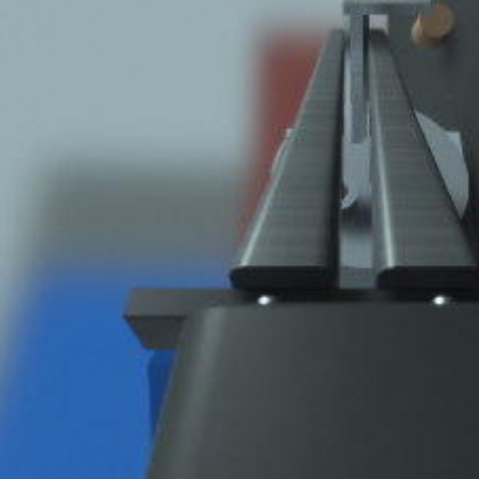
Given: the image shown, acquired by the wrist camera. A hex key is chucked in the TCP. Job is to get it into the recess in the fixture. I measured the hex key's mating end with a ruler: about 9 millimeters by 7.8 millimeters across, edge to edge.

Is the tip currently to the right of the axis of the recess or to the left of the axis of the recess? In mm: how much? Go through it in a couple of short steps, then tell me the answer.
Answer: Tip at (356, 136), recess at (336, 191)
Gap along the axis ≈ 3.3 mm
Pushed straight in, it lands at (356, 141)
Its miss has a component of 20.6 px to the right
Scale that way ≈ 2.44 px/mm
Offset = 20.6 / 2.44 = 8.4 mm
Final answer: Right, 8.4 mm
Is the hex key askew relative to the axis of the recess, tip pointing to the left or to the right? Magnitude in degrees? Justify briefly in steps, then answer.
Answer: Tip at (356, 136)
50 mm back along its center line: (356, 46)
If it were straight, that would be at (356, 46)
The difference has a component of 0.0 px to the right
At about 2.75 px/mm, that's 0.0 / 2.75 = 0.0 mm
Its back end leans asin(0.0 / 50) = 0° that way
Final answer: 0°
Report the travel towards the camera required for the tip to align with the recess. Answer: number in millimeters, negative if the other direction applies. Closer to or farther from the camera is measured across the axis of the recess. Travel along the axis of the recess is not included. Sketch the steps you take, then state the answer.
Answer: Tip at (356, 136), recess at (336, 191)
Gap along the axis ≈ 3.3 mm
Pushed straight in, it lands at (356, 141)
Its miss has a component of 48.6 px further from the camera
Scale that way ≈ 2.0 px/mm
Offset = 48.6 / 2.0 = 24.3 mm
Final answer: +24.3
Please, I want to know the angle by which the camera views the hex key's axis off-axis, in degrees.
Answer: 40°
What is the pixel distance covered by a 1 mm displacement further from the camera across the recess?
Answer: 2.2
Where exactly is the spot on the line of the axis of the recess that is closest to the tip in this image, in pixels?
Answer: (336, 186)
